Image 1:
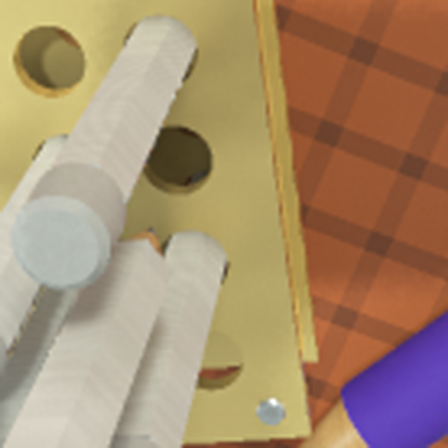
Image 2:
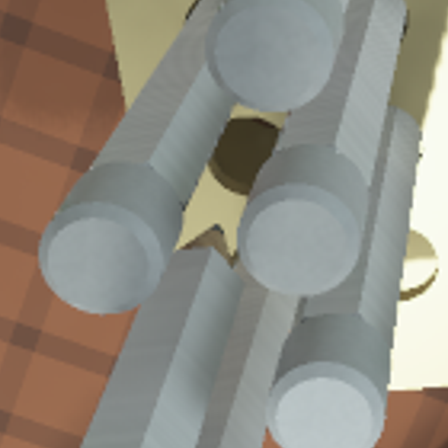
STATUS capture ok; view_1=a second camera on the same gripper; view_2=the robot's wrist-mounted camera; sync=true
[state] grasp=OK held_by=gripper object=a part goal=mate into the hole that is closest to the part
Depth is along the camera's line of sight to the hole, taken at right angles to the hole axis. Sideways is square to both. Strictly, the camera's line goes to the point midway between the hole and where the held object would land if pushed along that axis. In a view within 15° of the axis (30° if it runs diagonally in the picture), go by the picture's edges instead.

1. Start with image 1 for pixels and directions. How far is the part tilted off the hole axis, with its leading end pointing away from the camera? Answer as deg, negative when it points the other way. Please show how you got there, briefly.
Leading end at (151, 231)
50 mm back along its center line: (69, 419)
If it were straight, that would be at (74, 434)
The difference has a component of 11.8 px closer to the camera
At about 8.2 px/mm, that's 11.8 / 8.2 = 1.4 mm
Its tail end leans asin(1.4 / 50) = 2° that way, so its leading end points farther from the camera
=> 2
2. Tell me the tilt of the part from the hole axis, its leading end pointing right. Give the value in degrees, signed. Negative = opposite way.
1
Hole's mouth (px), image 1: (176, 160)
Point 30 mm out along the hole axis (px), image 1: (143, 246)
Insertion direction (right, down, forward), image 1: [-0.01, -0.27, 0.96]
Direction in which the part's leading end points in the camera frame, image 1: [0.00, -0.24, 0.97]
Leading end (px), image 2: (217, 228)
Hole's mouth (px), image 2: (249, 156)
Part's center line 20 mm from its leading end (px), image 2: (185, 315)
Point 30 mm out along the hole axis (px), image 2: (207, 257)
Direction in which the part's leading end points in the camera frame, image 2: [-0.03, -0.36, 0.93]
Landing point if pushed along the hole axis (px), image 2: (249, 151)
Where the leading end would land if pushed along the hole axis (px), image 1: (176, 165)
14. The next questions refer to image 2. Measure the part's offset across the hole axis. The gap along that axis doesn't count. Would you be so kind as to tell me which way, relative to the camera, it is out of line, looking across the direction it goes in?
Toward the camera
